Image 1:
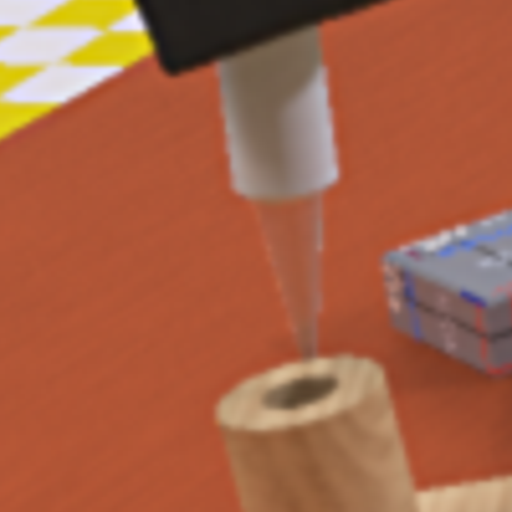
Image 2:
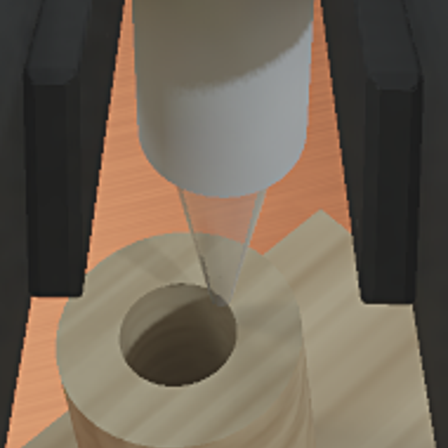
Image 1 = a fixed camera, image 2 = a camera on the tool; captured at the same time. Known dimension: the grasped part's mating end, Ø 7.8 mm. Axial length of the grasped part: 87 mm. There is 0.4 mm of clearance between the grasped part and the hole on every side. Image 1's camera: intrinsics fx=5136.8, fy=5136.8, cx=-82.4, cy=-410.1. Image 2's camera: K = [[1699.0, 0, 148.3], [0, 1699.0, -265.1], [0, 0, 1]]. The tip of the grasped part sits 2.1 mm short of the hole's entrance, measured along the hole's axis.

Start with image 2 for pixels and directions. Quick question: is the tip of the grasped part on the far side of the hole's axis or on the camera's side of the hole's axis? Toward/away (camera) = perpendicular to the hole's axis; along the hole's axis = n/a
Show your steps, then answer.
Image 2: leading end at (221, 296), hole at (178, 333)
Image 1: leading end at (309, 359), hole at (299, 392)
Let g be the gap along the axis, d the offset away from image 2's camera, and s the offset to the right in image 2
s ≈ 3.5 mm
In image 2 it looks 1.9 mm out along the axis: 0.58 g + 0.81 d - 0.02 s = 1.9
In image 1 it looks 3.0 mm out along the axis: 0.94 g + 0.25 d + 0.24 s = 3.0
Solving: g = 2.0 mm, d = 1.0 mm
Final answer: Far side
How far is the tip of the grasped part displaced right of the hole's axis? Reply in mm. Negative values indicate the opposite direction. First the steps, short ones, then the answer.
Leading end at (221, 296), hole at (178, 333)
Gap along the axis ≈ 2.1 mm
Pushed straight in, it lands at (223, 314)
Its miss has a component of 48.5 px right
Scale that way ≈ 13.71 px/mm
Offset = 48.5 / 13.71 = 3.5 mm
Final answer: 3.5
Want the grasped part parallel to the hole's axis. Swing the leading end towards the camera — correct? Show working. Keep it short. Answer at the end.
Leading end at (221, 296)
20 mm back along its center line: (222, 125)
If it were straight, that would be at (191, 108)
The difference has a component of 20.5 px towards the camera
At about 11.65 px/mm, that's 20.5 / 11.65 = 1.8 mm
Its back end leans asin(1.8 / 20) = 5° that way, so its leading end points away from the camera
Final answer: Yes
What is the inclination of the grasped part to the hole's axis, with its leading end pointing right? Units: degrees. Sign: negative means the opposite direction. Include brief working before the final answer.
Leading end at (221, 296)
20 mm back along its center line: (222, 125)
If it were straight, that would be at (191, 108)
The difference has a component of 26.8 px right
At about 15.3 px/mm, that's 26.8 / 15.3 = 1.8 mm
Its back end leans asin(1.8 / 20) = 5° that way, so its leading end points left
Final answer: -5
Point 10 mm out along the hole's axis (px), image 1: (276, 305)
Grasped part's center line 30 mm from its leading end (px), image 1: (273, 89)
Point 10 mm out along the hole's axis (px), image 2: (161, 246)
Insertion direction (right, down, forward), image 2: [0.12, 0.81, 0.58]
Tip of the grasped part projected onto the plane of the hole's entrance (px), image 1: (314, 378)
